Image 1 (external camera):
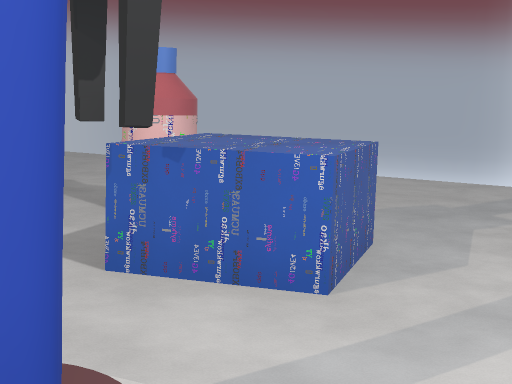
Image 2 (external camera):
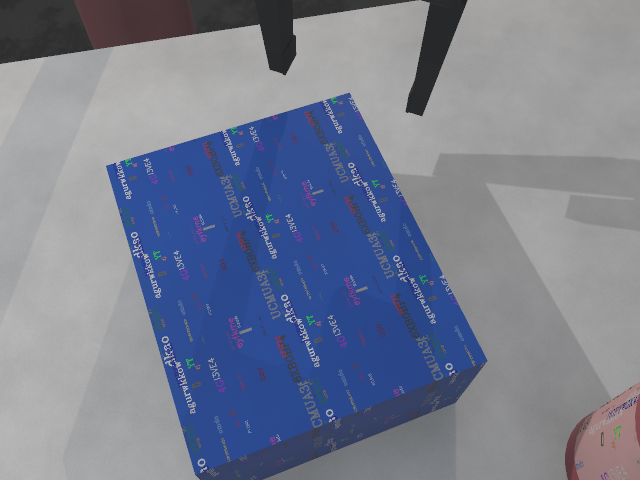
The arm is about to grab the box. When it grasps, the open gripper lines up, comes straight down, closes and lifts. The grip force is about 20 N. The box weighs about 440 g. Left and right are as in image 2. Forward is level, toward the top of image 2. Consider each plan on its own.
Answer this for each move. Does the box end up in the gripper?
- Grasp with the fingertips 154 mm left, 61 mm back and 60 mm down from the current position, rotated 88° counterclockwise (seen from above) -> No
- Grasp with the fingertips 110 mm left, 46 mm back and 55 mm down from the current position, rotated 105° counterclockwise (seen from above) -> No
